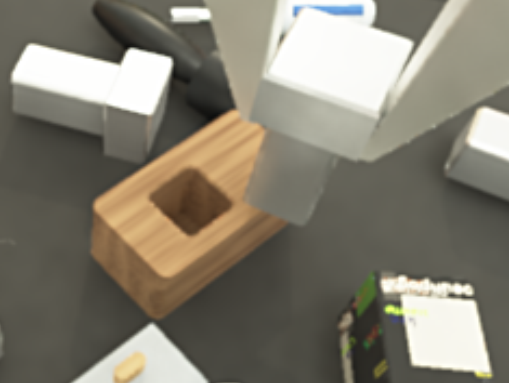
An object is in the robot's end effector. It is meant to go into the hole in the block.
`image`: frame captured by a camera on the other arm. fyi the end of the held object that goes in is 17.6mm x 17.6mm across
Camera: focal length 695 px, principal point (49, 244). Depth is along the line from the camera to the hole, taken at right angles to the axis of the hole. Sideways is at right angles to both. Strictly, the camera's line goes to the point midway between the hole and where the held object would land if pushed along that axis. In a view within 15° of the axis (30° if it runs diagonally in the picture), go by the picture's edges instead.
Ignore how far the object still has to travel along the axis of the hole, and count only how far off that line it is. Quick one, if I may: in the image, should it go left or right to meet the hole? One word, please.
left
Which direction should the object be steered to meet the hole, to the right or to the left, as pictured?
It should be steered to the left.
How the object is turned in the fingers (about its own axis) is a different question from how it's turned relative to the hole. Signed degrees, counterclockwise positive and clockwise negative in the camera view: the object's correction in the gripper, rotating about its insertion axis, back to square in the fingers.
3.8°
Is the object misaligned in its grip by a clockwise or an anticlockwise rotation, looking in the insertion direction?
Clockwise
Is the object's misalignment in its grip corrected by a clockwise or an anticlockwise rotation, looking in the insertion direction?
Anticlockwise
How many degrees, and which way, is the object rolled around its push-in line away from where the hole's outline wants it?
22.1° counterclockwise.
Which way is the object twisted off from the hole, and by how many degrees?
Counterclockwise, 22.1°
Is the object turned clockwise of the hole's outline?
No.
